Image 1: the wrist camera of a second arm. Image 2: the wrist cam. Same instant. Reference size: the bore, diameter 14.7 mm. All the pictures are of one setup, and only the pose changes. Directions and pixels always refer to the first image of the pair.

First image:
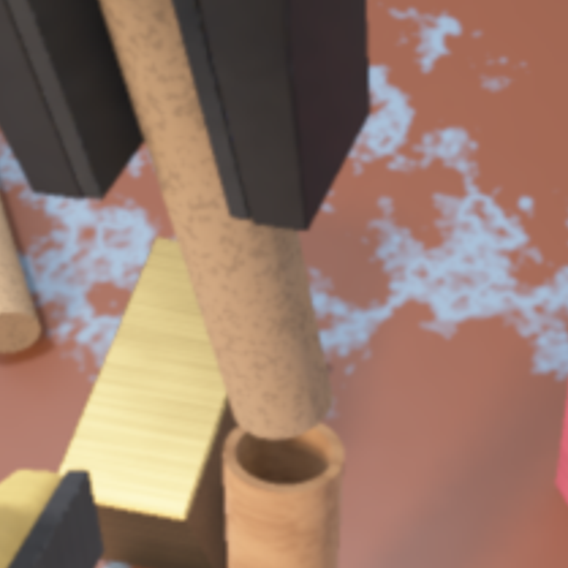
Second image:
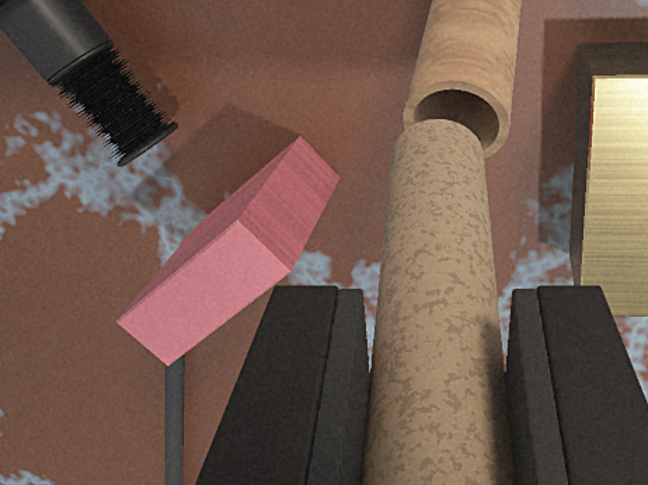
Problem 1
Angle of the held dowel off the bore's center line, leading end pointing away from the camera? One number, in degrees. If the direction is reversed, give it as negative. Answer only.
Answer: 7

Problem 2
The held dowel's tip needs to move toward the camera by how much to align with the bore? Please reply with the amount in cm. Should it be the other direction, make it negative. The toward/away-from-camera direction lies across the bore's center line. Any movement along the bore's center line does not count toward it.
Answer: -0.43

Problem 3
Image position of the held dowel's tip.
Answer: [282, 401]

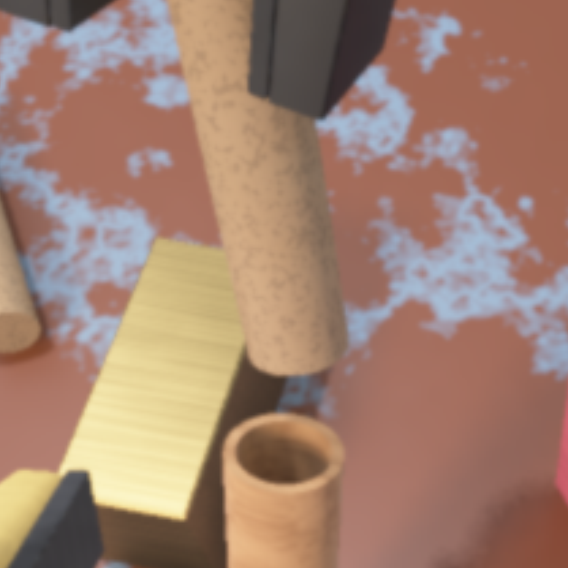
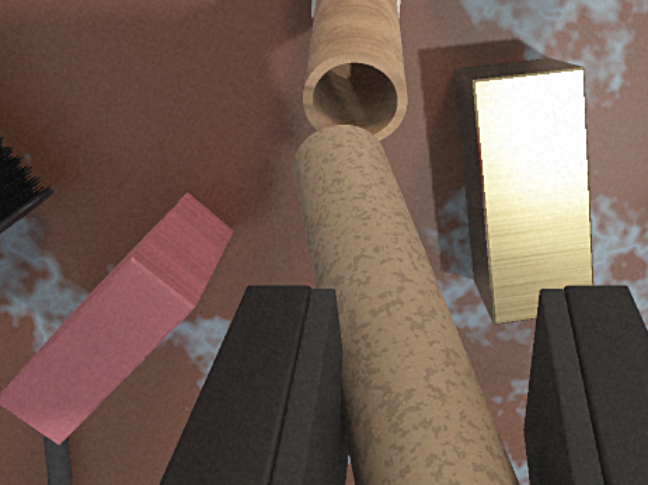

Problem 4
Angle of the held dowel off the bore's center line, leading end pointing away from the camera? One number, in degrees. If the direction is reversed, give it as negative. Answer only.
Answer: -3

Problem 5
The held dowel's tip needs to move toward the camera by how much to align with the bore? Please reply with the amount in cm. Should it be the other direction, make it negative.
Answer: -0.10

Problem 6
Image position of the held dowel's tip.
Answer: [299, 346]

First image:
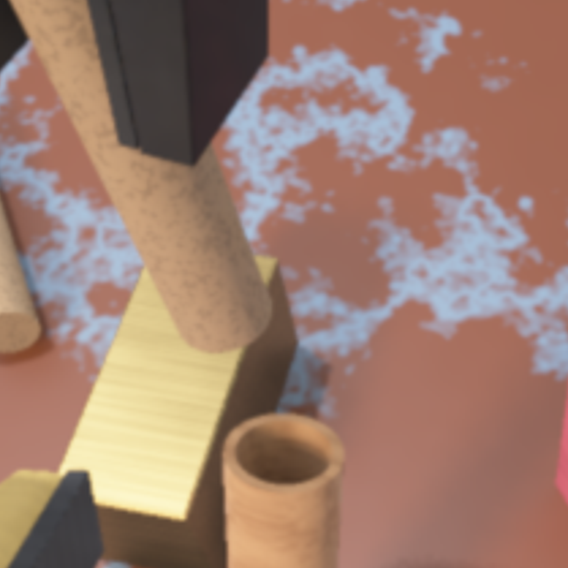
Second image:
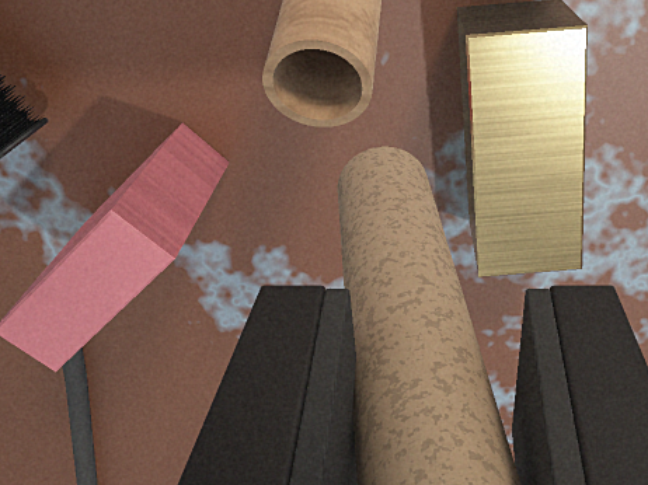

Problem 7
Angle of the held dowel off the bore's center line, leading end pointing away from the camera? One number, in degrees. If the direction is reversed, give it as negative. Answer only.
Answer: 13

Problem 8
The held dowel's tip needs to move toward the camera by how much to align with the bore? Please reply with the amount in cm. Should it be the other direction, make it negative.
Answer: 0.98

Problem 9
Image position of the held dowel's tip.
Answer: [224, 315]

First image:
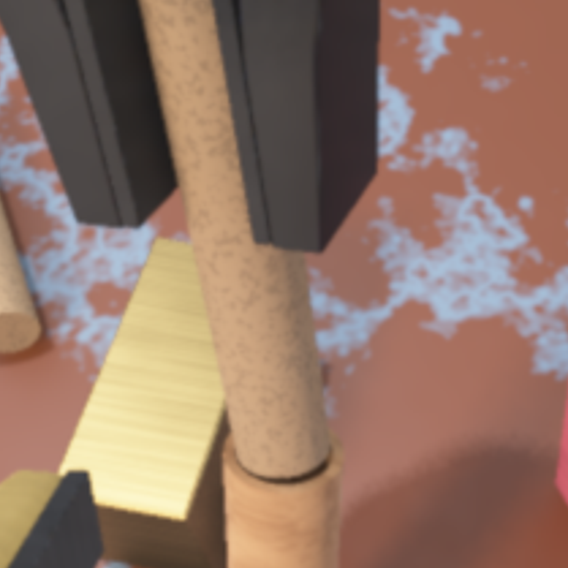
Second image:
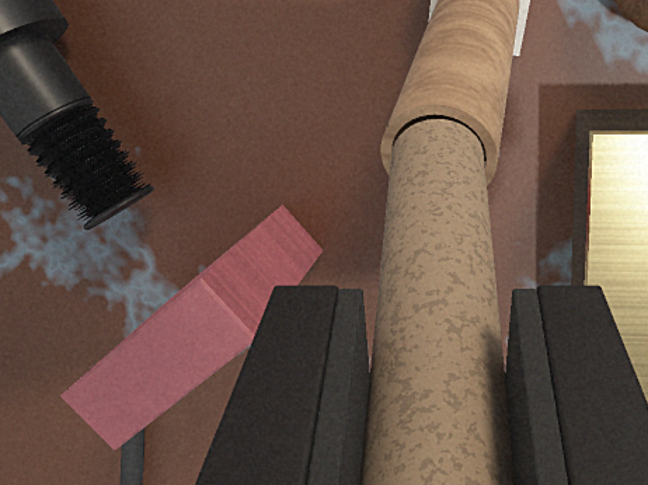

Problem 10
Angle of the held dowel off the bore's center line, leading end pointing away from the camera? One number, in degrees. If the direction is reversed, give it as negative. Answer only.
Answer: -3

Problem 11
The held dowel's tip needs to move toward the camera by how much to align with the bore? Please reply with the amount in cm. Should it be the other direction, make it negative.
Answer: -0.02

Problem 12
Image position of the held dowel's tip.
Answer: [283, 447]

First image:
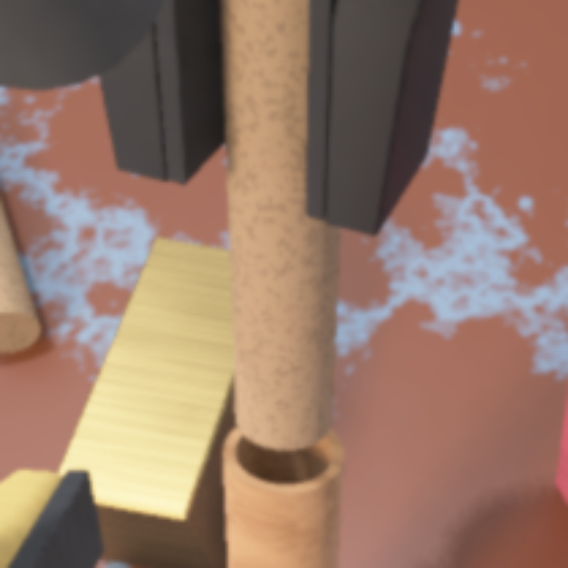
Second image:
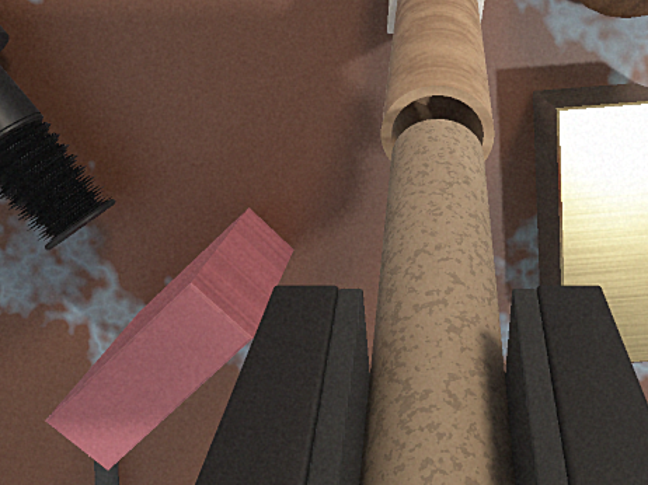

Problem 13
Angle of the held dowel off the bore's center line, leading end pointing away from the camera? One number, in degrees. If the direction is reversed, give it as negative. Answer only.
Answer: 0

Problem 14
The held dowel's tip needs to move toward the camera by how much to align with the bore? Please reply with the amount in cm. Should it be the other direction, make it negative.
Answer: 0.00

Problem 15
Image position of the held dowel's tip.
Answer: [284, 418]

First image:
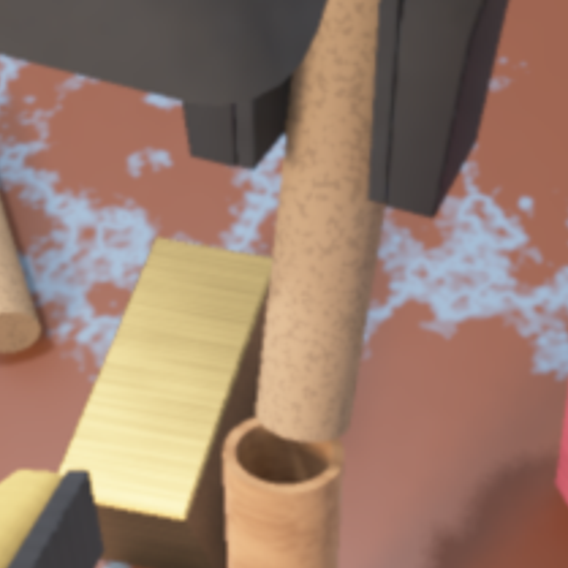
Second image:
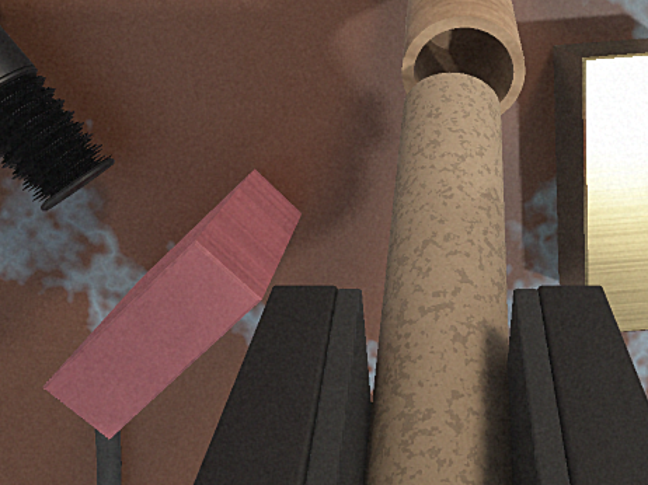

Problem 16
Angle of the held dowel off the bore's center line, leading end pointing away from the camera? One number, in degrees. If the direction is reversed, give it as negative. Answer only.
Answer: -9

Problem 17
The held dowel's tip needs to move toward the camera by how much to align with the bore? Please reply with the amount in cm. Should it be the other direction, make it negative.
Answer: 0.26

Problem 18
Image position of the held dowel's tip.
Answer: [303, 417]
